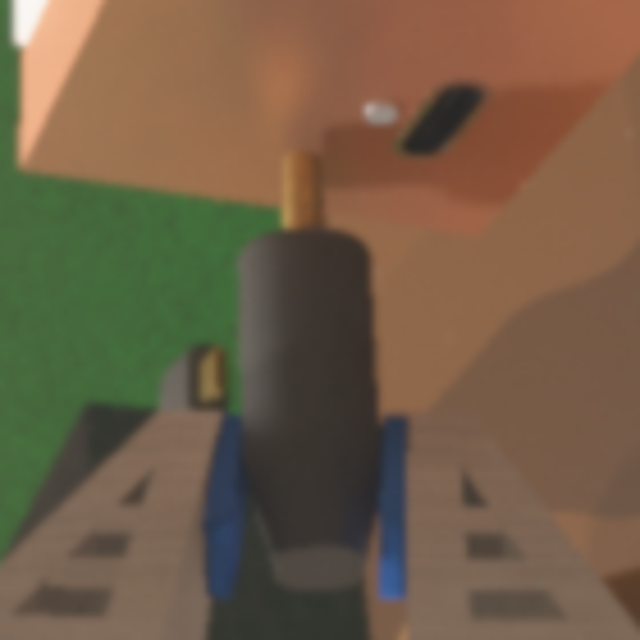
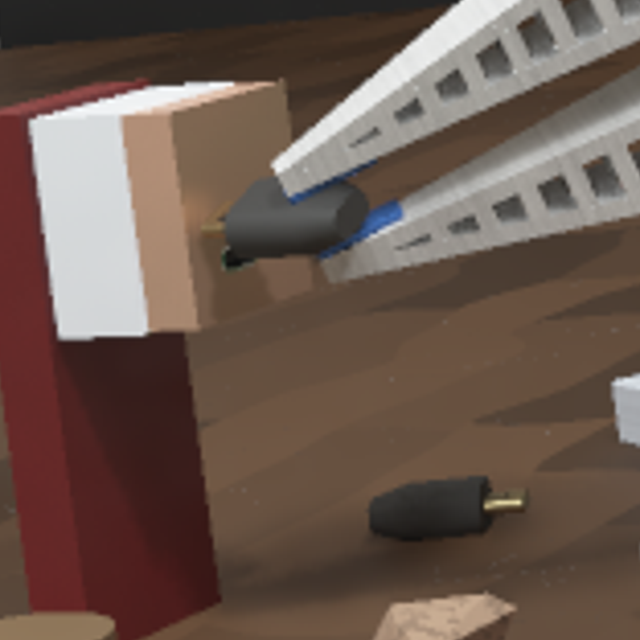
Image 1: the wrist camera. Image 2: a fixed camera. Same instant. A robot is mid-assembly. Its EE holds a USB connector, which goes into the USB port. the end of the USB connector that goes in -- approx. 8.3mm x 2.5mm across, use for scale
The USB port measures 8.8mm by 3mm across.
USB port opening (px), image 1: x=442, y=120
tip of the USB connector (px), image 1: x=304, y=177
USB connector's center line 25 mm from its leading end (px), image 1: x=318, y=541
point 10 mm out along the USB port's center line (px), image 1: x=455, y=256
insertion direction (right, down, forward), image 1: [-0.08, -0.88, 0.47]
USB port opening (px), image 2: x=239, y=256
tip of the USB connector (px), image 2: x=214, y=219
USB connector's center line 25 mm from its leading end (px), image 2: x=342, y=214
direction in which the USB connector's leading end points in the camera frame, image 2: [-0.78, 0.15, 0.61]
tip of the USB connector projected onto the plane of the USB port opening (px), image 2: x=207, y=219
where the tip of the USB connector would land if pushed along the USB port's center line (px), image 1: x=302, y=160
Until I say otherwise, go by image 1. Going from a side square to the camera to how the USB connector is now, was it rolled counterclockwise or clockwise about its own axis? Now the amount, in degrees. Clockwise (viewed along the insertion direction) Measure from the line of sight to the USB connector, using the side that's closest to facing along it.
counterclockwise, 2°
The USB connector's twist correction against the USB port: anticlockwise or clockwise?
The twist correction is clockwise.
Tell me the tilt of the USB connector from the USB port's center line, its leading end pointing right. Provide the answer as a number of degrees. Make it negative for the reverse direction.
1
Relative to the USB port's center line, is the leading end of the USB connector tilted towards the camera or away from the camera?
towards
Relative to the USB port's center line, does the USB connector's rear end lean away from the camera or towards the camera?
away
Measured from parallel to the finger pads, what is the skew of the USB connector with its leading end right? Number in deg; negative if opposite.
-3
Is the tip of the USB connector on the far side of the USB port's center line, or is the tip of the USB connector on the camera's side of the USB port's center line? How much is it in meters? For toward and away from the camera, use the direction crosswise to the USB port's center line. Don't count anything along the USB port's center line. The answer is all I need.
far side, 0.003 m
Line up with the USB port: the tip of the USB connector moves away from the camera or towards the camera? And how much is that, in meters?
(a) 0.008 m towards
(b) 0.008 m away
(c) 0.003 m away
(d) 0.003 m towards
d
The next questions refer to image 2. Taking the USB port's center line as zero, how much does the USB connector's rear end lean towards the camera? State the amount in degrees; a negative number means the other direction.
3
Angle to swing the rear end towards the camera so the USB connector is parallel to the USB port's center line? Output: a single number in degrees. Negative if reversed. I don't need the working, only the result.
-3
